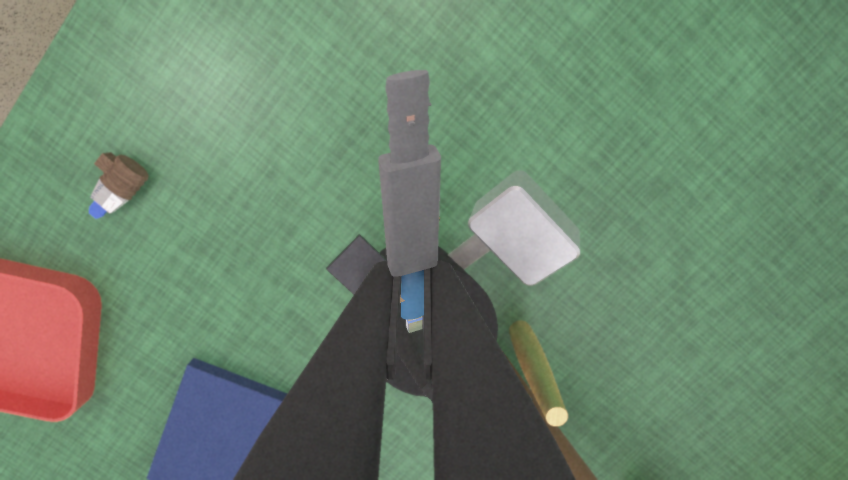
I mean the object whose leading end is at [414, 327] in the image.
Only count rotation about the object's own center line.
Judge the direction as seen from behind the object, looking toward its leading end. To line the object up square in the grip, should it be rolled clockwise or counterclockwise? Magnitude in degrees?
Clockwise, 19.1°
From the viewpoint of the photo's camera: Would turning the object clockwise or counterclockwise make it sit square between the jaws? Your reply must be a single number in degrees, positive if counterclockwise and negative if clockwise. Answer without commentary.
-19.1
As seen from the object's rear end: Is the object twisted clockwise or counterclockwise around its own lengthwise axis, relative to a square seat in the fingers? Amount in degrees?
Counterclockwise, 19.1°
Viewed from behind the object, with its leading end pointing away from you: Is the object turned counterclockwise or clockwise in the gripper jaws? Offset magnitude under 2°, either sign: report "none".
Counterclockwise
